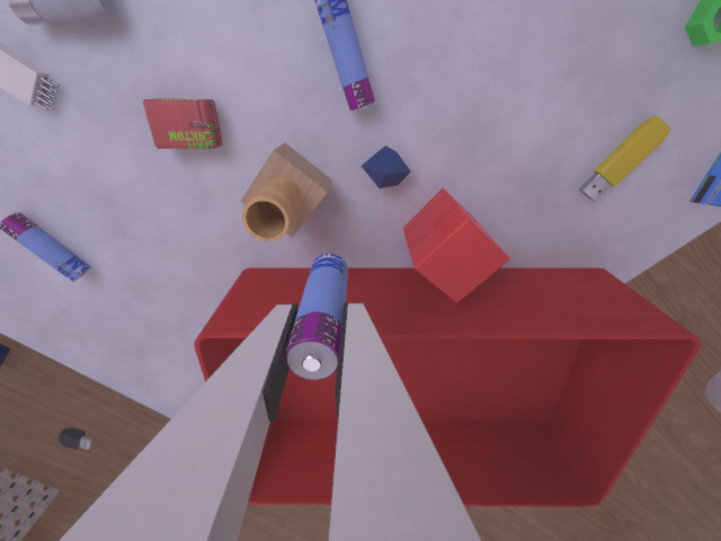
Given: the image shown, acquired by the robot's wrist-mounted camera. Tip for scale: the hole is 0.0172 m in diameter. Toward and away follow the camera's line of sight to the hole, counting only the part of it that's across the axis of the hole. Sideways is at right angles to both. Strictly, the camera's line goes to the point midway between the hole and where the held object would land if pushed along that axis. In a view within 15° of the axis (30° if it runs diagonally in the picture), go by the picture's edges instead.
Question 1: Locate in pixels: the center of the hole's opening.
(265, 220)

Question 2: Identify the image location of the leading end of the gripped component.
(330, 269)

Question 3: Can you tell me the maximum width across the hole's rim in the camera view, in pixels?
41

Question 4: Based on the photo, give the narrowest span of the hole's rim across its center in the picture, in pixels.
35

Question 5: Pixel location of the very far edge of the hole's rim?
(259, 236)

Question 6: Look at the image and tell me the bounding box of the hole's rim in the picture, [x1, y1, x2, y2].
[245, 200, 284, 238]

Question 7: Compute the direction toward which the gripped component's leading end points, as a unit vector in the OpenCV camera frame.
[0.01, -0.48, 0.88]

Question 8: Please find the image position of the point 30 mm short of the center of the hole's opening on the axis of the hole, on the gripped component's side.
(243, 248)

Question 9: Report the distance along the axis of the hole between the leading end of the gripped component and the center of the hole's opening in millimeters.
24.1 mm

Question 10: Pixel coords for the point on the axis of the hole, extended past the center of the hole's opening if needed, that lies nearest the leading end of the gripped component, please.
(248, 241)

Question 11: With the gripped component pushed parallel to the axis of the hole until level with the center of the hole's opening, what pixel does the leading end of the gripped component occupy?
(334, 244)

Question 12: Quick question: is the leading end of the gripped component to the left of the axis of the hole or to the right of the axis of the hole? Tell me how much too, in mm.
32.1 mm right

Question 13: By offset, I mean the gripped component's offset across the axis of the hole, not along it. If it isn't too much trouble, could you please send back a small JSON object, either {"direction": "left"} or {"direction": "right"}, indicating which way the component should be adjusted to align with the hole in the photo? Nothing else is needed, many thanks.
{"direction": "left"}

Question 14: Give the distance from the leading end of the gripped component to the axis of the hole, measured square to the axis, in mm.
32.3
